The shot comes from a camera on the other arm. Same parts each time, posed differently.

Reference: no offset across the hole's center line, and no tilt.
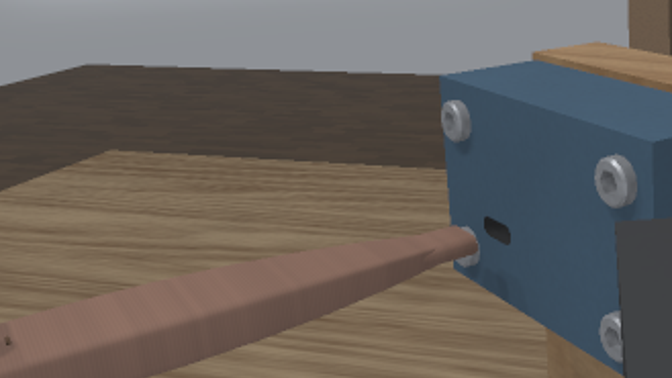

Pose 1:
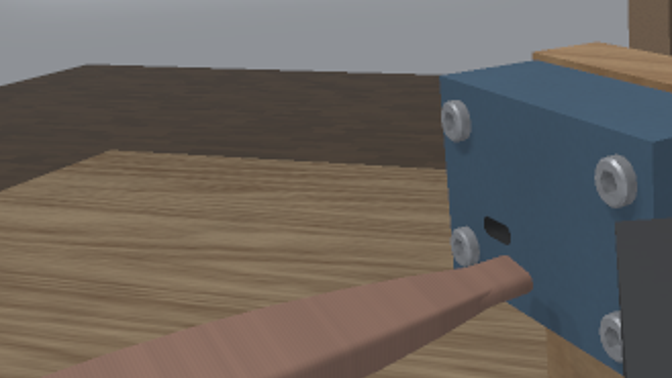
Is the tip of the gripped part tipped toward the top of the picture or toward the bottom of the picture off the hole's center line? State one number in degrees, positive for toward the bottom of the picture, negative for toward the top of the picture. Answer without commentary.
-1.6

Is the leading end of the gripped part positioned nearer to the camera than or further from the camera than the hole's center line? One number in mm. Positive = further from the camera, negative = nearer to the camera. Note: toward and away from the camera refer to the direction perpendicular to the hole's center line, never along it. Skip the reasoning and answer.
-10.9

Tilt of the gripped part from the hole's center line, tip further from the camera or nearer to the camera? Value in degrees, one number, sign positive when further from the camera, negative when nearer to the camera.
0.5

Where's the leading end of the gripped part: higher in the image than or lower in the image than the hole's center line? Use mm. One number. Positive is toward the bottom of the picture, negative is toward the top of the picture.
6.1
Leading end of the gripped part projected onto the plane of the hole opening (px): (548, 263)

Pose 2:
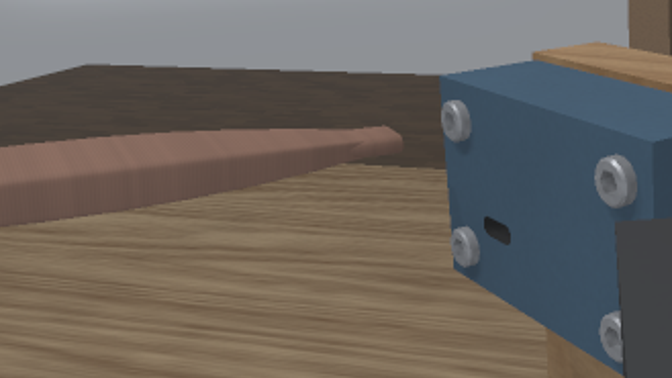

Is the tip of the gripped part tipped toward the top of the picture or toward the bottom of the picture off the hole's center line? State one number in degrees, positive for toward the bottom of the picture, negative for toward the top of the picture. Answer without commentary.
4.2

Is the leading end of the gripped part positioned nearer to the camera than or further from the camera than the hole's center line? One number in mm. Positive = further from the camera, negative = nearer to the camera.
12.8

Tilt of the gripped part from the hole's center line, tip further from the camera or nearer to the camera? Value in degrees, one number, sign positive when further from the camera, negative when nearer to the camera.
0.9

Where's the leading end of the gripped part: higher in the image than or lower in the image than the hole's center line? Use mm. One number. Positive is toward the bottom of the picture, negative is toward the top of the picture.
-15.8
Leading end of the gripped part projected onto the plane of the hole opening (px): (431, 131)

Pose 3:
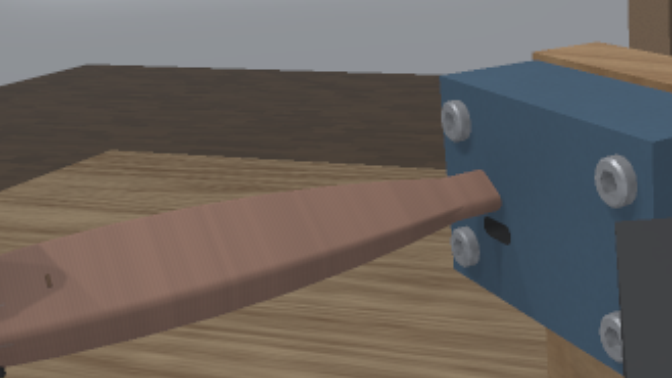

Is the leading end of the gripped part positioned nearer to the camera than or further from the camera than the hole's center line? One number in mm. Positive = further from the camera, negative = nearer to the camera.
-1.5

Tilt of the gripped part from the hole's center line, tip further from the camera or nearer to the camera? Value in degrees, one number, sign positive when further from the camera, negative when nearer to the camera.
-2.8

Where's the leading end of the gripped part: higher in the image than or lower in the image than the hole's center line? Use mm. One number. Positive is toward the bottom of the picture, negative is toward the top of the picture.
-5.6
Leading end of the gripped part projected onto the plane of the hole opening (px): (491, 189)

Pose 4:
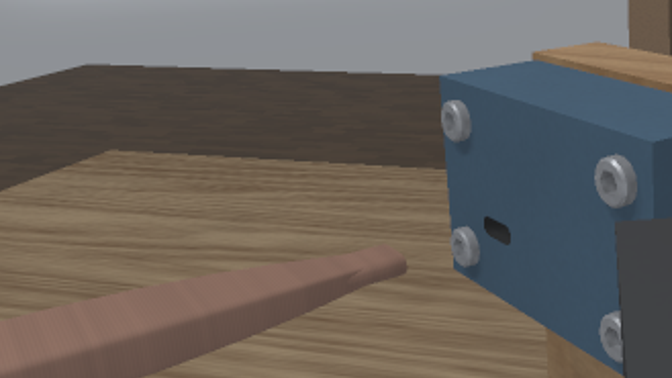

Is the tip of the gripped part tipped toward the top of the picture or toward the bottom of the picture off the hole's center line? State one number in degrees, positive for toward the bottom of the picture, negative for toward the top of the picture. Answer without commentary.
-0.1

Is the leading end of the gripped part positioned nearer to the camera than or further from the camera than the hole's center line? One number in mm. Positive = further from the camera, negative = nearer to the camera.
0.1

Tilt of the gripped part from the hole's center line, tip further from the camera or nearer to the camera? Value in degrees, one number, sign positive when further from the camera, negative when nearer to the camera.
0.1

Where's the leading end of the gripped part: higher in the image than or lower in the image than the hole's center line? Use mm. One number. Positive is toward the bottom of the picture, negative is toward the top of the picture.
0.0
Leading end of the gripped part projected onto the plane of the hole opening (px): (496, 230)

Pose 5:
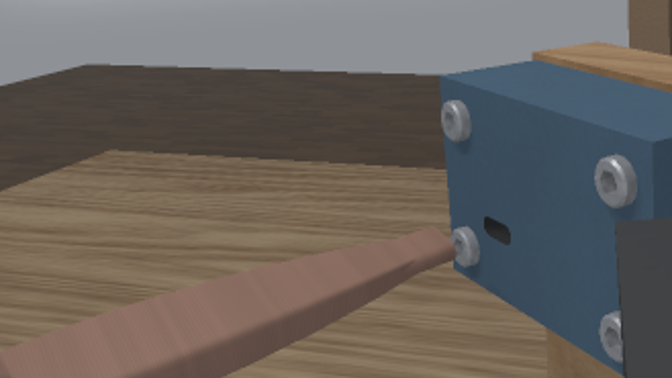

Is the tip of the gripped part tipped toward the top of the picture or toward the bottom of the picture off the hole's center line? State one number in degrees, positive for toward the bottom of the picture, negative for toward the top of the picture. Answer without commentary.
-4.4

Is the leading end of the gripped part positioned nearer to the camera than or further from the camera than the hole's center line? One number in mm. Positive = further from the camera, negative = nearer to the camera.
3.7

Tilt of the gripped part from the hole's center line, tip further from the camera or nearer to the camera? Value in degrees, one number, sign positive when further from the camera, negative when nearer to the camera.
-1.7
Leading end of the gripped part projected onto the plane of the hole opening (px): (484, 231)

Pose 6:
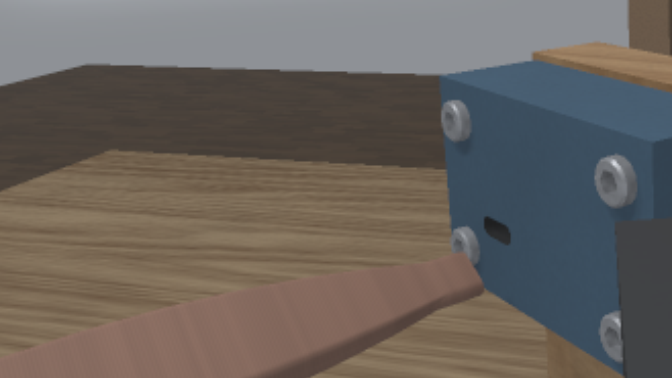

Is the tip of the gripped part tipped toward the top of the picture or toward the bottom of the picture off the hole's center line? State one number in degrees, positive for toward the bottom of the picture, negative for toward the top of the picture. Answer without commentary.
-0.6

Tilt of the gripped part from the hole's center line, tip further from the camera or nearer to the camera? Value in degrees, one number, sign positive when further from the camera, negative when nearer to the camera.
-0.2

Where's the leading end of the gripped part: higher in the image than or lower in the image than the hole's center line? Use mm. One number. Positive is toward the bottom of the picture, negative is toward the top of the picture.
4.5
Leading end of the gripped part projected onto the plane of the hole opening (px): (504, 262)

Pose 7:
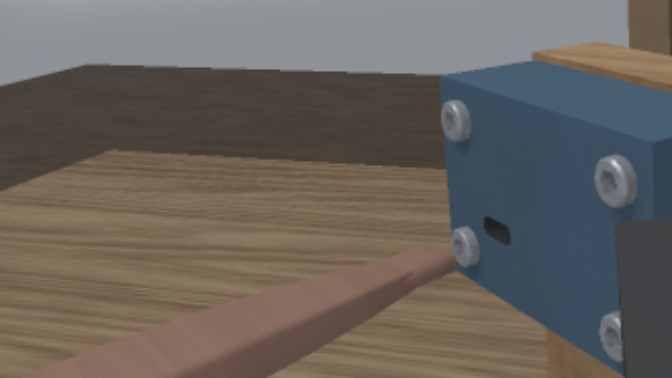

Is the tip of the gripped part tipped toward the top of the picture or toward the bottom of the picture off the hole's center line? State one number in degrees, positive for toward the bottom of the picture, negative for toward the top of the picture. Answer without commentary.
-6.0

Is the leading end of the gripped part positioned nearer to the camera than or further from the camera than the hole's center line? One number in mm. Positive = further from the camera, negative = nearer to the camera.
-3.4

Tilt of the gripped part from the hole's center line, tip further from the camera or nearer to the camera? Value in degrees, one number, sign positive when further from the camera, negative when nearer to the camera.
3.1

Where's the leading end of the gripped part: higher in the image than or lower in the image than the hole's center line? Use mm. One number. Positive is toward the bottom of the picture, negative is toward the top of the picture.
1.3
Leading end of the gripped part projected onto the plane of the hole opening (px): (510, 236)
